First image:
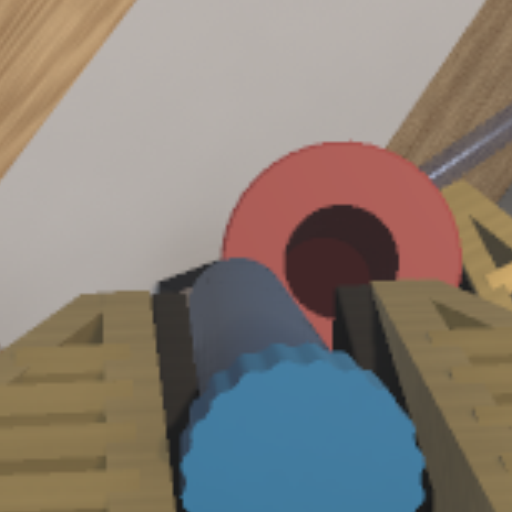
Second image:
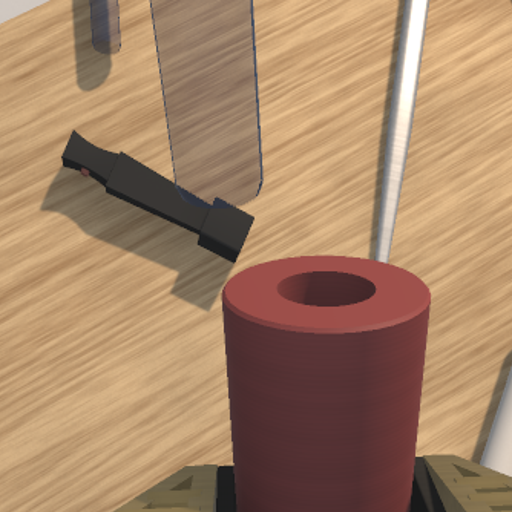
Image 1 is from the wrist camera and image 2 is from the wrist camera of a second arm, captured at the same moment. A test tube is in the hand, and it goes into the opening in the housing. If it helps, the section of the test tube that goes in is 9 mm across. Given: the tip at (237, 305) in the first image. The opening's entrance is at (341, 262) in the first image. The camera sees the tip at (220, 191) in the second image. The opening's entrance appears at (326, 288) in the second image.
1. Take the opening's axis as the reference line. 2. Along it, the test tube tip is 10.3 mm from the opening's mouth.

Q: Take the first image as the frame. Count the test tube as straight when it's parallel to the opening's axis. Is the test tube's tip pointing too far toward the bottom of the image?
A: No
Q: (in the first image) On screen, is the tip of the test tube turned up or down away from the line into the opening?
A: up
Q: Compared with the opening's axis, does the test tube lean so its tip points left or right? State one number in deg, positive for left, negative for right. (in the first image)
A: 2
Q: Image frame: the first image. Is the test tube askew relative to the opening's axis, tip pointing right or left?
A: Left
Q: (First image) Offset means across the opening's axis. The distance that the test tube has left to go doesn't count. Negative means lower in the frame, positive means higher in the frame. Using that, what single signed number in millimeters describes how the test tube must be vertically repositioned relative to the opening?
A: +5 mm
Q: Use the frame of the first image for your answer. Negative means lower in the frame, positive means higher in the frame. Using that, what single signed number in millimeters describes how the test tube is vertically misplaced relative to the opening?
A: -5 mm
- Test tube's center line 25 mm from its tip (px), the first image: (249, 339)
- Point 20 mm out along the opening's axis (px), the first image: (355, 244)
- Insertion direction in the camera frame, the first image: [0.03, -0.09, 1.00]
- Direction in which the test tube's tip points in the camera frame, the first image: [-0.01, -0.24, 0.97]
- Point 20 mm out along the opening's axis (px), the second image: (329, 81)
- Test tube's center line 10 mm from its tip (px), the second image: (209, 82)
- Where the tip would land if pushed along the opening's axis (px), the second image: (226, 290)
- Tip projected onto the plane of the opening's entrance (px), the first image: (237, 311)
